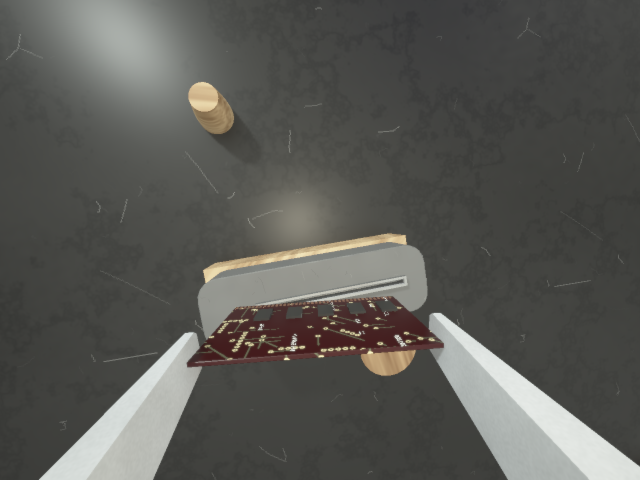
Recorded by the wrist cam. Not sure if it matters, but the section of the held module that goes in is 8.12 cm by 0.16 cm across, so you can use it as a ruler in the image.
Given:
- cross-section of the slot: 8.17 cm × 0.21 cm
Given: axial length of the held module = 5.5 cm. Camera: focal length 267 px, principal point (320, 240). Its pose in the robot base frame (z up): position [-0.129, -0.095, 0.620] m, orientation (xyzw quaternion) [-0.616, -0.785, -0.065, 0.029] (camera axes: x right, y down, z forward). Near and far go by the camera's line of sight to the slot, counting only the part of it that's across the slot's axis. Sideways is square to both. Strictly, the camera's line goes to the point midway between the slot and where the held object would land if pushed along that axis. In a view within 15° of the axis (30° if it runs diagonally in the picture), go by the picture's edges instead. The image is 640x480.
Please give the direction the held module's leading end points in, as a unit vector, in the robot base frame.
[-0.03, 0.09, -1.00]
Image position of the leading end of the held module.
(314, 302)
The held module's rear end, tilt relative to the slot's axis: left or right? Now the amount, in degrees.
Left, 5 deg
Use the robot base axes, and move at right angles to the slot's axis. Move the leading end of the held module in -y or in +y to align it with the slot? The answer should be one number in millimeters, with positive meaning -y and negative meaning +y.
-10.2
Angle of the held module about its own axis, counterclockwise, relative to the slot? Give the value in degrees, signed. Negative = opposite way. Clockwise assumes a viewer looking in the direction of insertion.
-5
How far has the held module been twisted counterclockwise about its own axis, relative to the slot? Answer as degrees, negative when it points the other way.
-5
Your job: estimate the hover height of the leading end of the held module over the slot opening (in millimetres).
6.7 mm
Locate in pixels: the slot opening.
(333, 294)
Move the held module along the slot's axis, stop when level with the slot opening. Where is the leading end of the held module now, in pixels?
(313, 299)
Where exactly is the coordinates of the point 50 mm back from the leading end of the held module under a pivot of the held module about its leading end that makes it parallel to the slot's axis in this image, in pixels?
(331, 347)
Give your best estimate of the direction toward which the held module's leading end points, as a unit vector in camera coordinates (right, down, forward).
[-0.03, -0.07, 1.00]
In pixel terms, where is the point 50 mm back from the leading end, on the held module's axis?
(316, 348)
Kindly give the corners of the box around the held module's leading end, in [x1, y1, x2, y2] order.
[239, 296, 389, 309]
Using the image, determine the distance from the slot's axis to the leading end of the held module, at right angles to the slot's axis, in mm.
11.2 mm
